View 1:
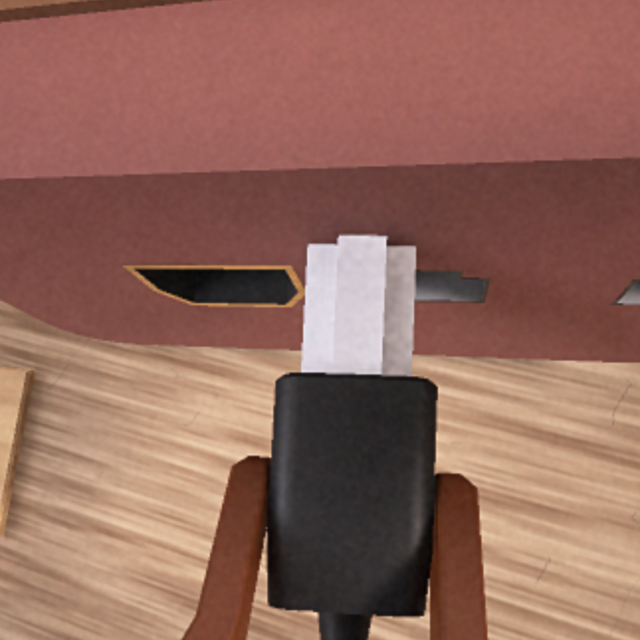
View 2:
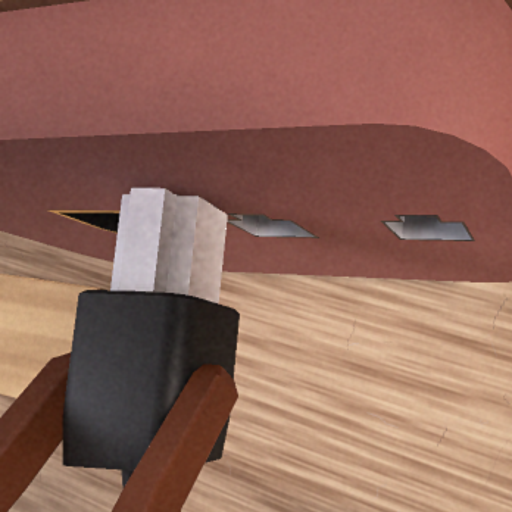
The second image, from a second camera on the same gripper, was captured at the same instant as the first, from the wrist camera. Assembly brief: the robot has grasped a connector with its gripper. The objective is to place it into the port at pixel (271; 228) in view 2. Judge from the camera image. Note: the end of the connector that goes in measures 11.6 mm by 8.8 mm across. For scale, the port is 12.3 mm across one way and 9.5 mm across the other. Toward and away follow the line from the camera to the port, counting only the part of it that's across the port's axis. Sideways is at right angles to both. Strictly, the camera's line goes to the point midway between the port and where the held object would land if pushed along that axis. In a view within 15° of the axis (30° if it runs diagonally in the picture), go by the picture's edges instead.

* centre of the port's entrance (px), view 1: (434, 290)
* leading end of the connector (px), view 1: (360, 256)
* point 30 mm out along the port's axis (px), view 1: (414, 524)
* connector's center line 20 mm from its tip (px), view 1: (352, 432)
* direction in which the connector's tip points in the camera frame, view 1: [0.05, -1.00, 0.08]
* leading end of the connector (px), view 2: (177, 204)
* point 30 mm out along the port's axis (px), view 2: (248, 402)
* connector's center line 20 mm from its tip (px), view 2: (162, 334)
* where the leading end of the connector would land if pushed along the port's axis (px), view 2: (177, 201)
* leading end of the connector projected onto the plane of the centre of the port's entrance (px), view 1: (361, 253)
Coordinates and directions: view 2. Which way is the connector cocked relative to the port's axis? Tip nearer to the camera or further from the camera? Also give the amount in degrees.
2 deg further
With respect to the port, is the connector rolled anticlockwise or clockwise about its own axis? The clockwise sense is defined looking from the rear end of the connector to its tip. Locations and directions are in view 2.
clockwise
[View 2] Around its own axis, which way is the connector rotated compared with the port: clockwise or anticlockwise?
clockwise
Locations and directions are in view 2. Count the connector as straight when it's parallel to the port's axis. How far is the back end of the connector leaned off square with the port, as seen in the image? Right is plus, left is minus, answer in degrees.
2°
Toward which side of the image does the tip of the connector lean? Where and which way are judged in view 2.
Left
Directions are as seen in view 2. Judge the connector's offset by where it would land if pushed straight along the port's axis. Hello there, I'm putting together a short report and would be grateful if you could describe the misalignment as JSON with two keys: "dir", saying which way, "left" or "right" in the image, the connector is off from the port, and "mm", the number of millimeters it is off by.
{"dir": "left", "mm": 13.4}
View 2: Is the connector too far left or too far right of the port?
left
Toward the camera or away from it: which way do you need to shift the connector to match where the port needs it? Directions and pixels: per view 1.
Away
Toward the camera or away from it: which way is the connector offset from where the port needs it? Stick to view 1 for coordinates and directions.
Toward
